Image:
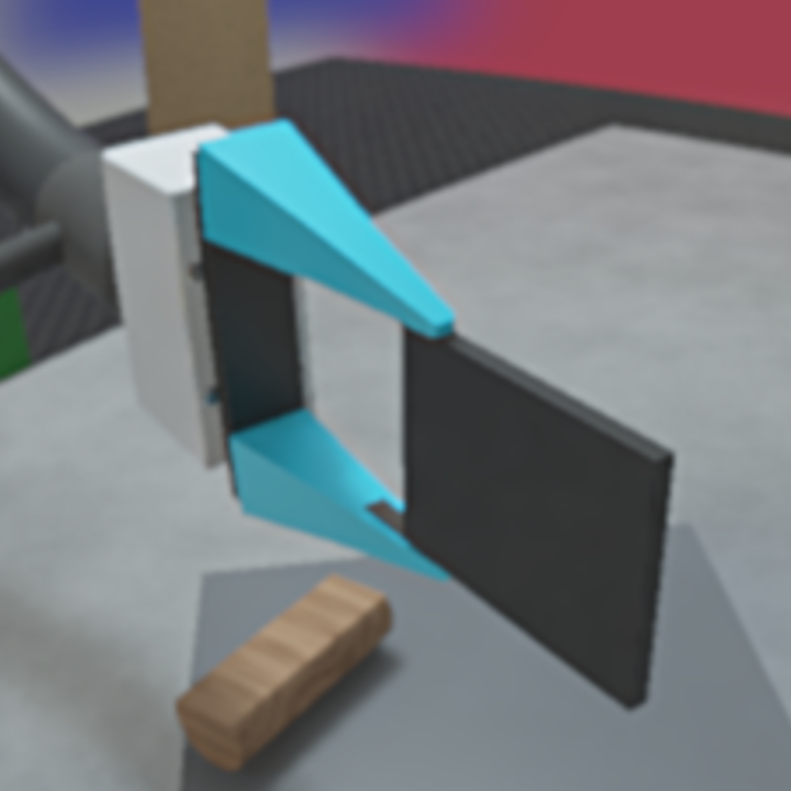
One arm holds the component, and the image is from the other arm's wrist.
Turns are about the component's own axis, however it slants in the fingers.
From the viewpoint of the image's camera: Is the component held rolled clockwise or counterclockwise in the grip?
Clockwise
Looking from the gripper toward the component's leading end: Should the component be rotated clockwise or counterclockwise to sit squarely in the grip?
Clockwise
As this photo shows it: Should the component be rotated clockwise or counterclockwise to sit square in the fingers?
Counterclockwise
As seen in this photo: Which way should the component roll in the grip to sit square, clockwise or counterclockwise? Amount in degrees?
Counterclockwise, 3.1°
